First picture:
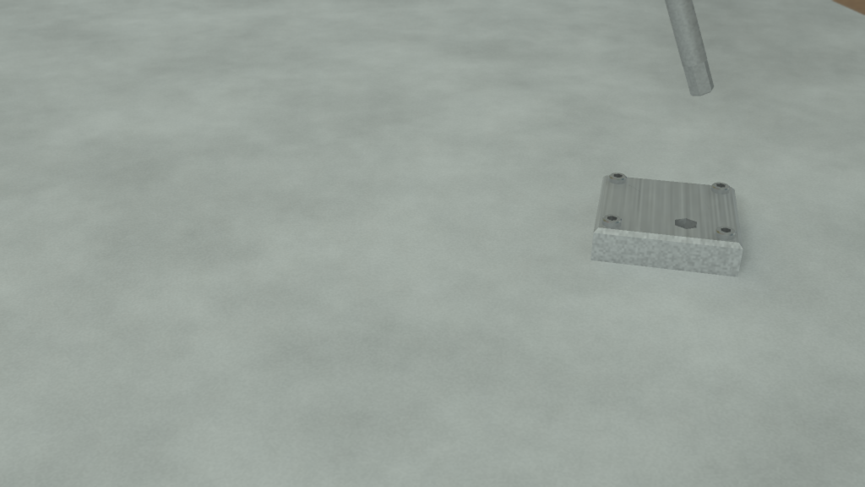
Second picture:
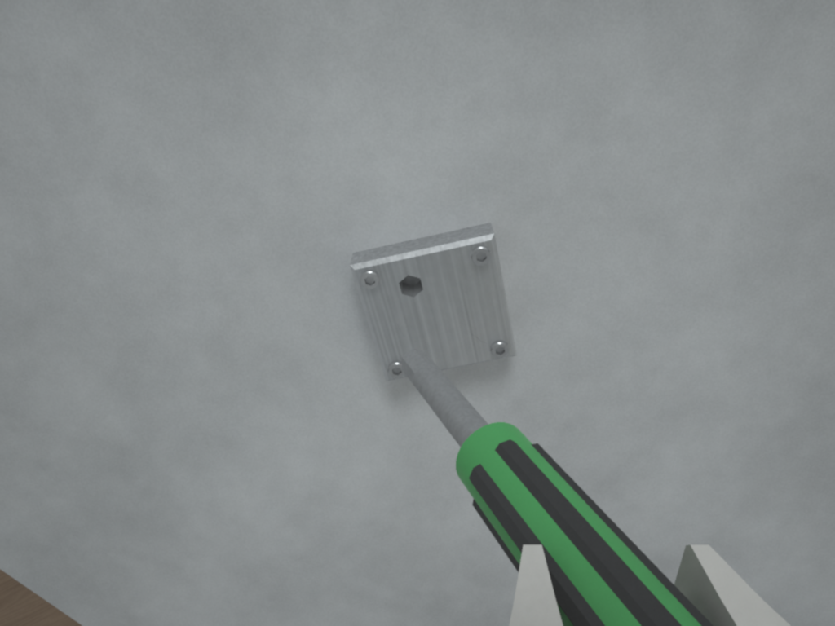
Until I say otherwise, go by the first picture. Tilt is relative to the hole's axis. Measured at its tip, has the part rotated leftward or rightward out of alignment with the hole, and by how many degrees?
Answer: Rightward, 21°
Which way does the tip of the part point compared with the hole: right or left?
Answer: Right
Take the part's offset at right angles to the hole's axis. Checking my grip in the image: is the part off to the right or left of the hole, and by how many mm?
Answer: Left, 1.0 mm
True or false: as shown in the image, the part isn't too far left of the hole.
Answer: False
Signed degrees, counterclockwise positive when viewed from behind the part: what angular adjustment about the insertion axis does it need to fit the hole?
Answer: +13
